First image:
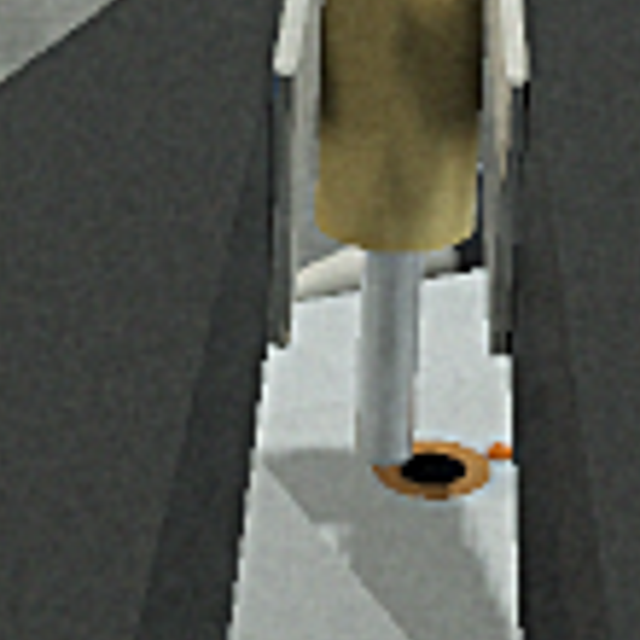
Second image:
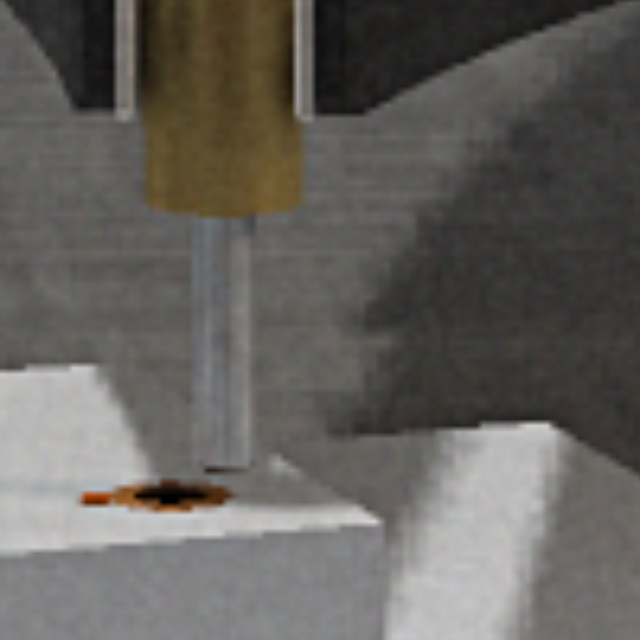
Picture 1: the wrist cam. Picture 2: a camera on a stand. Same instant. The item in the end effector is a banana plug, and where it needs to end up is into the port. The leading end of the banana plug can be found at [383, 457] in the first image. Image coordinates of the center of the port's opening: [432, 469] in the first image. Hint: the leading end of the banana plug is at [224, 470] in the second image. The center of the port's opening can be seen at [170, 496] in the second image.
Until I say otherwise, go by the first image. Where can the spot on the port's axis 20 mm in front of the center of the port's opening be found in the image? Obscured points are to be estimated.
[444, 207]

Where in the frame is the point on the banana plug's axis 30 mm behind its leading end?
[402, 48]

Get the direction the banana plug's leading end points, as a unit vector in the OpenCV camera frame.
[-0.04, 0.97, 0.25]

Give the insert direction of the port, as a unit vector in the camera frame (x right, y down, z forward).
[-0.03, 0.97, 0.25]

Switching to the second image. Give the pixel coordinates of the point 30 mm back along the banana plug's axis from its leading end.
[222, 18]

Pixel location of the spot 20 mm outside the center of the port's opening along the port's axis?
[171, 196]

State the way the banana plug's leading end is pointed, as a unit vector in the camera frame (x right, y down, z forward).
[0.00, 0.98, 0.21]

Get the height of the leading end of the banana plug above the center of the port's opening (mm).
2 mm

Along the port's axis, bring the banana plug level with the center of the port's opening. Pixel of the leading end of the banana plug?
[224, 493]

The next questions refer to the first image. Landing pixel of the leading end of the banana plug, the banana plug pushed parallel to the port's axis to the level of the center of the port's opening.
[383, 476]
